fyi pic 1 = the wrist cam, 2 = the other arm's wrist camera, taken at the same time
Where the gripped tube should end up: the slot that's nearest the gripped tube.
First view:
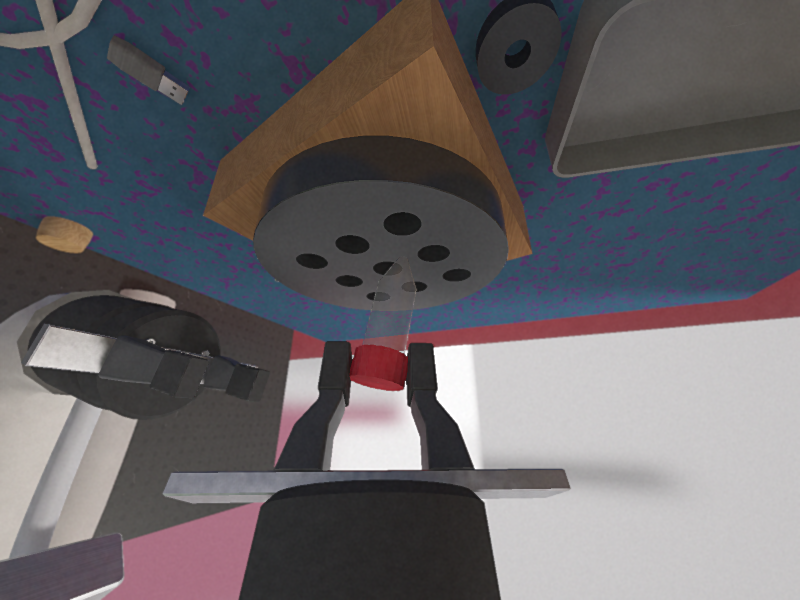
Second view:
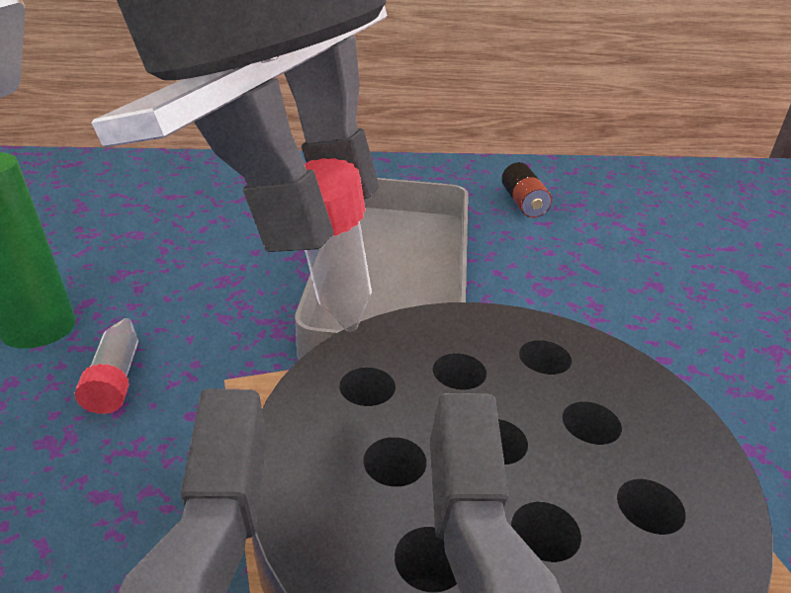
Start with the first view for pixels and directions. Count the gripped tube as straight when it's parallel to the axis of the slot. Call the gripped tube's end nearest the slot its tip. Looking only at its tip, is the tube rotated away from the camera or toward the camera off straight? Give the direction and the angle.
Away from the camera, 5.7°

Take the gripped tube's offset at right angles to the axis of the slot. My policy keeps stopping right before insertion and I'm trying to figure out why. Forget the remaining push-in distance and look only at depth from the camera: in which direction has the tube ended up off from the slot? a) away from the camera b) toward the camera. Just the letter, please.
b

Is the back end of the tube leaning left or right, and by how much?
Left, 10.3°
